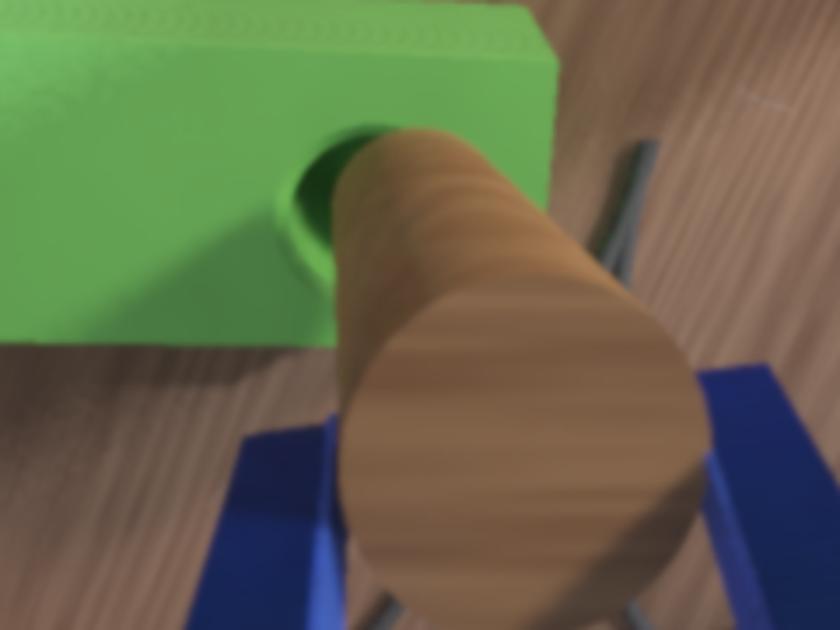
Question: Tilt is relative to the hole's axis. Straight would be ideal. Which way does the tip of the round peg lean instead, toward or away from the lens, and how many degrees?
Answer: Away from the lens, 11°
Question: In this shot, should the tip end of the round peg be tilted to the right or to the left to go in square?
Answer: It should be tilted to the right.
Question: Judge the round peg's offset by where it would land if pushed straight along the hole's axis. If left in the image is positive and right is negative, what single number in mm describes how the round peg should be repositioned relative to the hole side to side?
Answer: +6.0 mm
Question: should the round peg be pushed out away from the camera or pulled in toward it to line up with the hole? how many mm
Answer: pushed out away from the camera, 5.0 mm
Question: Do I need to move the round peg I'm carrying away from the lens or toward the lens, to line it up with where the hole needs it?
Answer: I need to move it away from the lens.
